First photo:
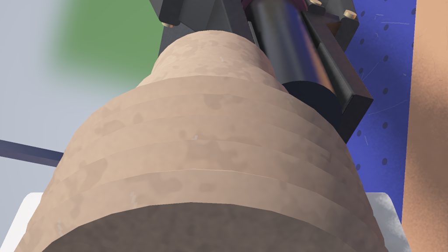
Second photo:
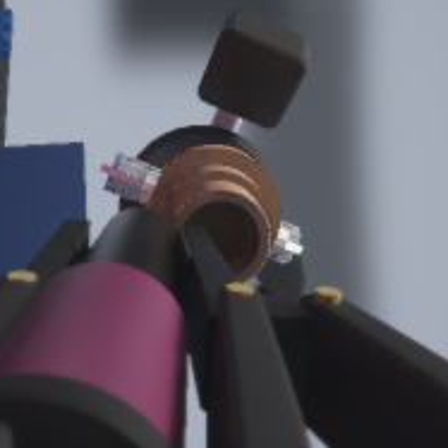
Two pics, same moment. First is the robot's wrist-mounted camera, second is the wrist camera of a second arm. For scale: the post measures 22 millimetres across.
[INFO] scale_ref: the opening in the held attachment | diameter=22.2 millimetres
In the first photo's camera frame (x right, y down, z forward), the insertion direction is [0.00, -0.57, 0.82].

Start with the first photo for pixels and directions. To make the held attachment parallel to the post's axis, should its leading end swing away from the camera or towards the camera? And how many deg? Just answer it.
0.0°

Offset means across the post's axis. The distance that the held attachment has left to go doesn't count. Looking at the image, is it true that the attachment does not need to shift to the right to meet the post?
No

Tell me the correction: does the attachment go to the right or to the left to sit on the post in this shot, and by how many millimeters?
To the right, 18.5 millimeters

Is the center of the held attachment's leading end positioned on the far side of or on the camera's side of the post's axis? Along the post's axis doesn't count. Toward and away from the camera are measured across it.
camera's side

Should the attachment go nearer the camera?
No
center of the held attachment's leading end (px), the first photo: (213, 89)
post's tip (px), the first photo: (296, 120)
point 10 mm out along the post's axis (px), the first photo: (302, 145)
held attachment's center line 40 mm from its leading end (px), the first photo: (207, 222)
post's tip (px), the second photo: (139, 246)
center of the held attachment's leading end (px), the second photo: (220, 240)
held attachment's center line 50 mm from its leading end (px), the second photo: (213, 208)
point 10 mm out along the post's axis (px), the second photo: (142, 238)
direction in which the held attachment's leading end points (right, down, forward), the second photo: [-0.11, 0.20, -0.97]
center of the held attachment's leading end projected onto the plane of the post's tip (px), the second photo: (220, 242)
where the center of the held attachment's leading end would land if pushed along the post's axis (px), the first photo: (213, 85)

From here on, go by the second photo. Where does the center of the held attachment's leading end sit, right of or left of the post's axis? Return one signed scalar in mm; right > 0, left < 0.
22.3

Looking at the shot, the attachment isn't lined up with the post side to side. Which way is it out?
Right
